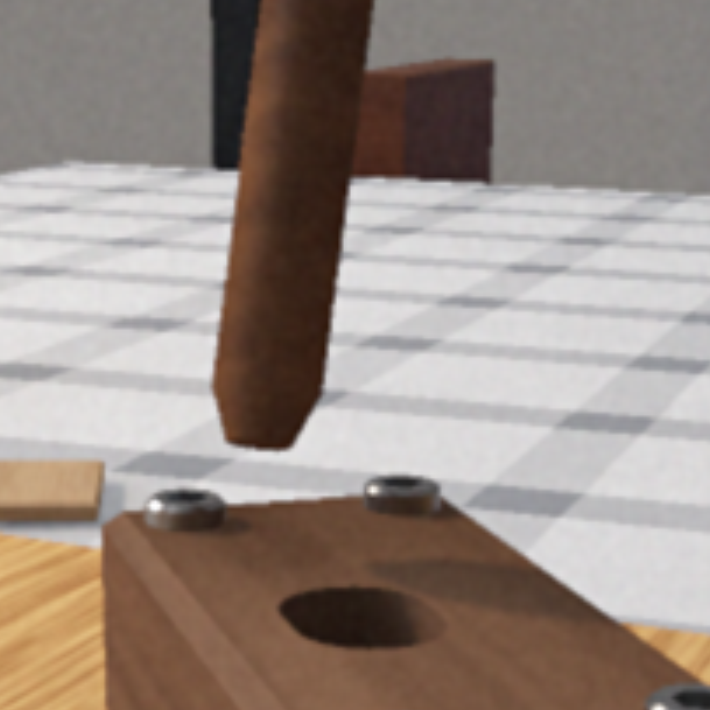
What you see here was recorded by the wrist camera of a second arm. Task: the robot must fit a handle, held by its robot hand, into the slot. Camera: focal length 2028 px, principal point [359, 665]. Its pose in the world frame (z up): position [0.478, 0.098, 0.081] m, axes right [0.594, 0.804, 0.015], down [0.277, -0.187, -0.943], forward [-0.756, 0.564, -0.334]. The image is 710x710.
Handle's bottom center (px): [259, 445]
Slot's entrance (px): [362, 616]
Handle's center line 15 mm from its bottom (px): [286, 236]
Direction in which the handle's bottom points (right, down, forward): [-0.13, 0.99, -0.02]
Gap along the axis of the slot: 7.6 mm
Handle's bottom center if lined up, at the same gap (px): [363, 502]
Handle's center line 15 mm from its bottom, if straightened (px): [258, 230]
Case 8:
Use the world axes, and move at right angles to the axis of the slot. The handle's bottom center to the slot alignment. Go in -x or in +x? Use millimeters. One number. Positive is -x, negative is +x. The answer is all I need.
-16.7
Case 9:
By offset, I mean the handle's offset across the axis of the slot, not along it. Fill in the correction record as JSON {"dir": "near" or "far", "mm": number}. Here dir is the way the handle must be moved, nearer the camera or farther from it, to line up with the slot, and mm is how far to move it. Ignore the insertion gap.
{"dir": "near", "mm": 15.4}
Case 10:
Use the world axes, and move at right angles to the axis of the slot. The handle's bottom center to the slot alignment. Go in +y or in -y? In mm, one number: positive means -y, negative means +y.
3.1
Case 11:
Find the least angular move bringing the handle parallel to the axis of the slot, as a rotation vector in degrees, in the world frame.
[18, 12, 0]
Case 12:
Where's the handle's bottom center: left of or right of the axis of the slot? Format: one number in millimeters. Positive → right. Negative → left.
-7.1
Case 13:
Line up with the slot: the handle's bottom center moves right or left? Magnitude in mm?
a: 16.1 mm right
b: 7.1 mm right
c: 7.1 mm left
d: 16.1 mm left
b
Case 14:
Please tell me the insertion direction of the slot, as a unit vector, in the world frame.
[0.00, 0.00, -1.00]
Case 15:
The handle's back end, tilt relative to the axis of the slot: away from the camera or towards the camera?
Away
